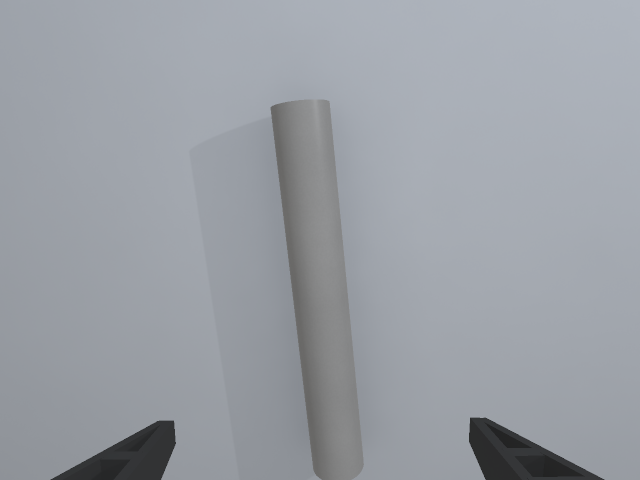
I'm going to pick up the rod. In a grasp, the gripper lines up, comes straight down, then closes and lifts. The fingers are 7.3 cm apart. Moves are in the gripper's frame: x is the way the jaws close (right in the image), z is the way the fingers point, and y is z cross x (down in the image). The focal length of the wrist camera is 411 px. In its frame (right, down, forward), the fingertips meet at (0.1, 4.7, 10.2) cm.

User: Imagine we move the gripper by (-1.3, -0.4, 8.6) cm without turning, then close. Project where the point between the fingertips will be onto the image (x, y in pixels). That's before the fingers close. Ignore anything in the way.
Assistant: (292, 302)

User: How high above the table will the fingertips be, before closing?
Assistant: 1.3 cm

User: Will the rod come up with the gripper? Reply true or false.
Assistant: true

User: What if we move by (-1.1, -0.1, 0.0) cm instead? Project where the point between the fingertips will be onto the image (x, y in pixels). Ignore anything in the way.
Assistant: (276, 428)

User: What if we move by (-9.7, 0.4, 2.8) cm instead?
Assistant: (15, 390)

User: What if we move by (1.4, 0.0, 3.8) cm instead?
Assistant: (362, 360)

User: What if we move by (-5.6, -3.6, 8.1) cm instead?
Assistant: (189, 237)

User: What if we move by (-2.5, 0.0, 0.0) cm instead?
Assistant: (222, 431)

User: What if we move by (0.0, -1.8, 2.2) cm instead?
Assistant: (321, 329)

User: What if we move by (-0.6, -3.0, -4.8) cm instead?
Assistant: (269, 457)
